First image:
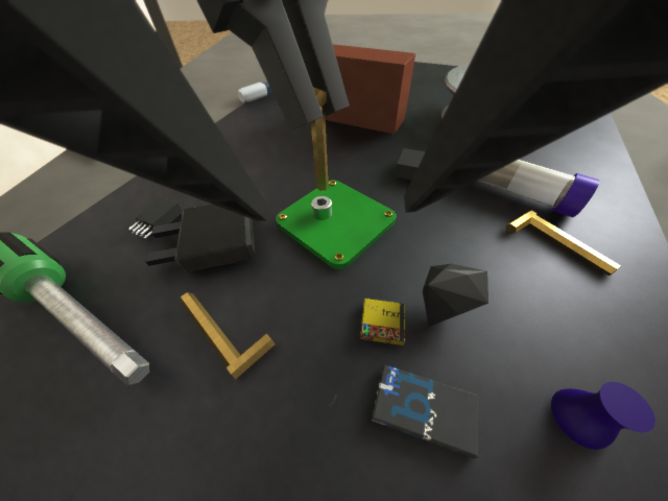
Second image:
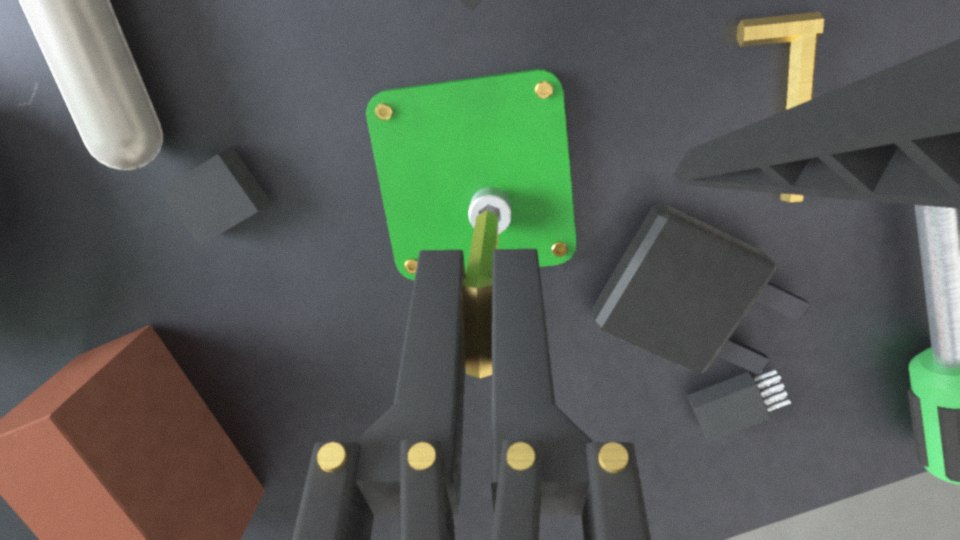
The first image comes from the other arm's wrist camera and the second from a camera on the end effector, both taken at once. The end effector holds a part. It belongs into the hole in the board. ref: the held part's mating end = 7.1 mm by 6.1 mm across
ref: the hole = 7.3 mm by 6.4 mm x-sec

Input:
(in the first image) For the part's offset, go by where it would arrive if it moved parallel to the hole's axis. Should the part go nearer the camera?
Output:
No
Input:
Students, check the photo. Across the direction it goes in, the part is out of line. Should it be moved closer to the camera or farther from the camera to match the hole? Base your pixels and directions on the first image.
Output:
Farther
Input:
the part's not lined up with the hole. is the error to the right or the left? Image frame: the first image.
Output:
to the right
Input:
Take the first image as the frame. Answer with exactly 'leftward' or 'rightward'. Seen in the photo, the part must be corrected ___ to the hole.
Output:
leftward
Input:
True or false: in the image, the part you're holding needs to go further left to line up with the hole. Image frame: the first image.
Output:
True
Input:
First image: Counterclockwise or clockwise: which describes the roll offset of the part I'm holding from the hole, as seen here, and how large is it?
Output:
Clockwise, 6.1°.
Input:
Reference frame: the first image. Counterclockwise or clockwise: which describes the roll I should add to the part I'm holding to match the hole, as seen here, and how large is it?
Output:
Counterclockwise, 6.1°.
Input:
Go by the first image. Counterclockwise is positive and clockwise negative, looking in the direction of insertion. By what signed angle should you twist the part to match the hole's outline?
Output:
+6.1°
